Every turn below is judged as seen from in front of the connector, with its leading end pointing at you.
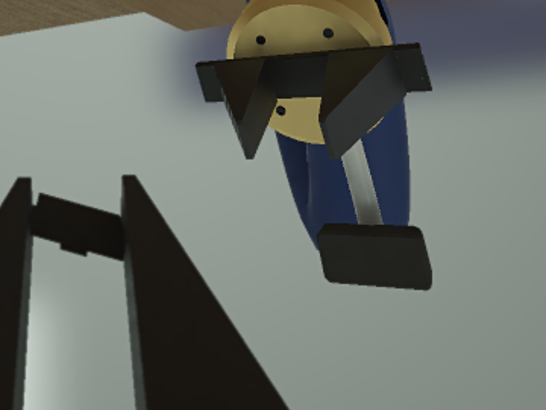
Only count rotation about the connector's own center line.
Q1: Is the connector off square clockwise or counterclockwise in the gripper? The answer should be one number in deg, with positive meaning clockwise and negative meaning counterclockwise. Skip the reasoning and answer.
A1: -15
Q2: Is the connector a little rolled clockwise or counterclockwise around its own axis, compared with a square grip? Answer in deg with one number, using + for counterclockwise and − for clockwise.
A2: 15
